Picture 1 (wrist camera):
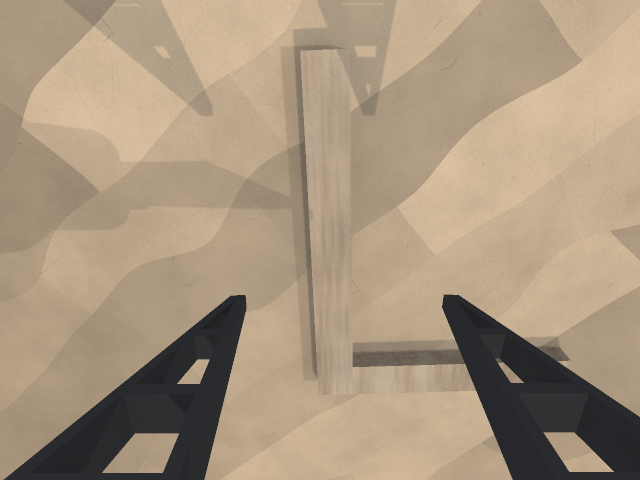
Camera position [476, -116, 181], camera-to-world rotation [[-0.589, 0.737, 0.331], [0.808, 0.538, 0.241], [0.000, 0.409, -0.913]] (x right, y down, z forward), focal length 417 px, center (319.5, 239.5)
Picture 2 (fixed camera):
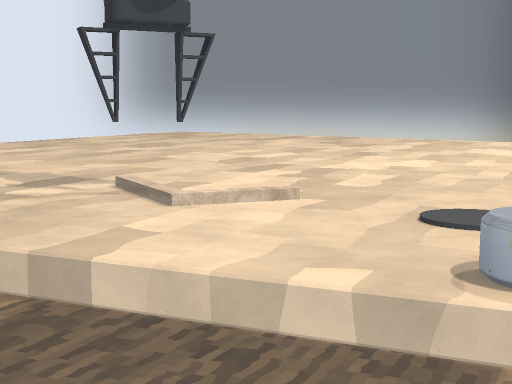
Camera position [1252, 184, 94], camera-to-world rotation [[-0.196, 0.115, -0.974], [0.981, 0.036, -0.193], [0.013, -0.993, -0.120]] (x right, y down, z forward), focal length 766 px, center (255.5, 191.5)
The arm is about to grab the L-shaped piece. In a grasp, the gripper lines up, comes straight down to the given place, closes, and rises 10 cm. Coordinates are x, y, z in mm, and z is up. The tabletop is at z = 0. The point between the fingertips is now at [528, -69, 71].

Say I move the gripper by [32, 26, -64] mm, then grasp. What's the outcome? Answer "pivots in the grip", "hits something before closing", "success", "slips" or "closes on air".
success
